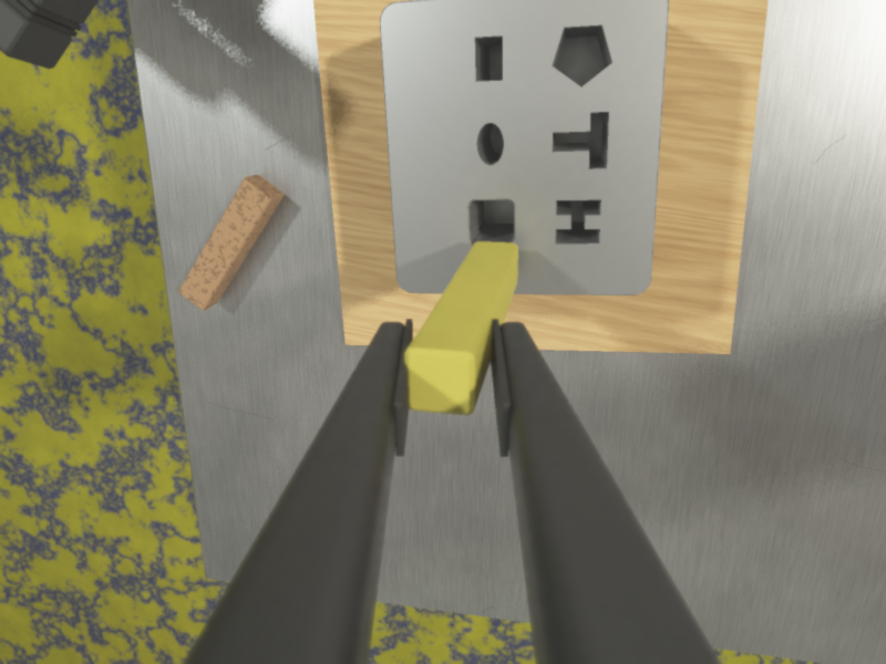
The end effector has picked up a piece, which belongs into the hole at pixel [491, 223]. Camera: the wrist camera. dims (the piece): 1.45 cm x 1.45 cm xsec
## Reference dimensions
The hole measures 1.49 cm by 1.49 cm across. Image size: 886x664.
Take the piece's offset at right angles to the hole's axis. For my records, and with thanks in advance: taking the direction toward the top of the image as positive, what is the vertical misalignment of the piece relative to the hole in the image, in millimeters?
-11.5 mm
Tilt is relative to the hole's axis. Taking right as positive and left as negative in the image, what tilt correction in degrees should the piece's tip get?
-2°
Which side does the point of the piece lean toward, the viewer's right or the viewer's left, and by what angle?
The viewer's right, 2°
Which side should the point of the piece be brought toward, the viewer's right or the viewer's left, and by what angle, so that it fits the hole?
The viewer's left, 2°
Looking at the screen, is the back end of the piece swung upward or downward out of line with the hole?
downward
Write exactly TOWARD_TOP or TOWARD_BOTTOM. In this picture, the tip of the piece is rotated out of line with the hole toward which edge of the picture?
TOWARD_TOP
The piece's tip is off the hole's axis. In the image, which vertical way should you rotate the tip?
Down
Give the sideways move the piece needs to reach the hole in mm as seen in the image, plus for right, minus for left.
-2.6 mm
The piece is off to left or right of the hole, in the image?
Right
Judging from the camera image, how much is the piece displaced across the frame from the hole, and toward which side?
2.6 mm toward the right
